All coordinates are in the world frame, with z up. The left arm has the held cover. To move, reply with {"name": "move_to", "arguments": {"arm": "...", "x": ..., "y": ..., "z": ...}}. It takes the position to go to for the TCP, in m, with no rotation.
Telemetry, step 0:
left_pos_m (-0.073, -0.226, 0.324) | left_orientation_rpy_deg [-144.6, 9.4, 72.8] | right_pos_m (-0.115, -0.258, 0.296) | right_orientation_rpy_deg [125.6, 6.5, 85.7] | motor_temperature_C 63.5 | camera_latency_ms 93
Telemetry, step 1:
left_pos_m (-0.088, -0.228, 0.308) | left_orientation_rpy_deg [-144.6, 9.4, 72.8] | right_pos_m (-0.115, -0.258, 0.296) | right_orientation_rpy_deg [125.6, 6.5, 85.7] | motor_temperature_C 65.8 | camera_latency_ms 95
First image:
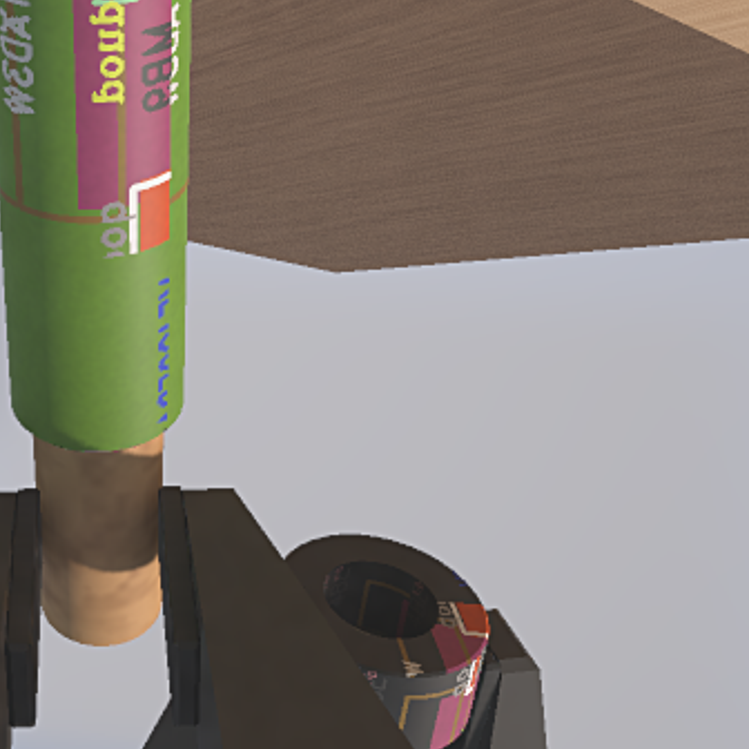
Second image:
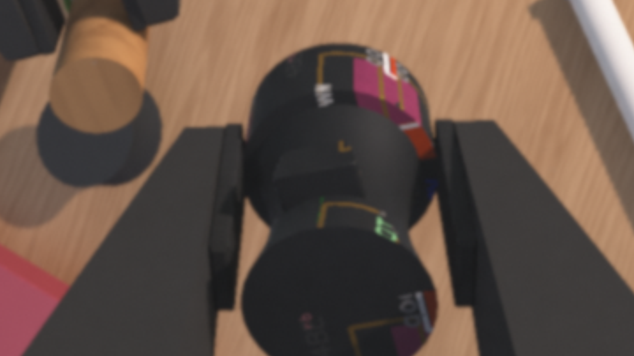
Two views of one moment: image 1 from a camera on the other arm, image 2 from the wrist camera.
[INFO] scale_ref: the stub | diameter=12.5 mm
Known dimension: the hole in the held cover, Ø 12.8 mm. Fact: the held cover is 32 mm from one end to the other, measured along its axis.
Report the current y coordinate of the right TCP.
-0.258

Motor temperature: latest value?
65.8 C
